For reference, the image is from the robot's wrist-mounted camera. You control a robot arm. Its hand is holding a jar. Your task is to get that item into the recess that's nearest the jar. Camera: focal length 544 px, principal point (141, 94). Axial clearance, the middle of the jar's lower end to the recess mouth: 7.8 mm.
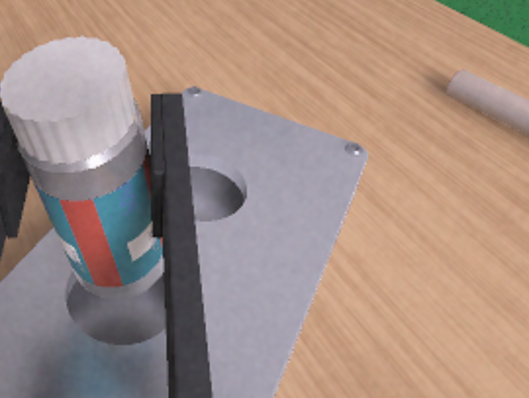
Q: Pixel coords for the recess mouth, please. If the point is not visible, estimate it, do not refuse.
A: (123, 290)
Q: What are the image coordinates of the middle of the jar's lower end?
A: (122, 256)
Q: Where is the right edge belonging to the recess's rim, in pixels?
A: (180, 290)
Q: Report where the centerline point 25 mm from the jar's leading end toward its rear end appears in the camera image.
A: (104, 204)
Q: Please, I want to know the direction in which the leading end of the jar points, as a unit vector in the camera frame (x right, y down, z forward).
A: [0.16, 0.74, 0.66]
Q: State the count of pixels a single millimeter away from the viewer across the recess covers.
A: 3.0
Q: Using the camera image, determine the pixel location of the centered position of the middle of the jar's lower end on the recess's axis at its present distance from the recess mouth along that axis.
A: (123, 273)
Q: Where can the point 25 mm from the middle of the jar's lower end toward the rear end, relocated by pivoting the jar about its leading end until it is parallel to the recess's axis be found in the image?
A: (122, 195)
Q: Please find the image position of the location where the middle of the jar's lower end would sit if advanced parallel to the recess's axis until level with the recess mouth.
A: (122, 273)
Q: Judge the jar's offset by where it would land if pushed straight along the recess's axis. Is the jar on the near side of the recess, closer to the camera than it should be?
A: No
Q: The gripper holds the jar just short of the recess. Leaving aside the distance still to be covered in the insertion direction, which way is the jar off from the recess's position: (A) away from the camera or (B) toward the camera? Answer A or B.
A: A
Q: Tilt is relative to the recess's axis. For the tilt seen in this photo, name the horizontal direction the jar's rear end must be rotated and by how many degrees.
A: Right, 10.5°
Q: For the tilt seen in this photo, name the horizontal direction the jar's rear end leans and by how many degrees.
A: Left, 10.5°
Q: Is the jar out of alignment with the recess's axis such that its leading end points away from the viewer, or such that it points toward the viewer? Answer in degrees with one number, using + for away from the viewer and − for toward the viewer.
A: 5.9
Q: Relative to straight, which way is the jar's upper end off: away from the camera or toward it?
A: Its upper end is off toward the camera.
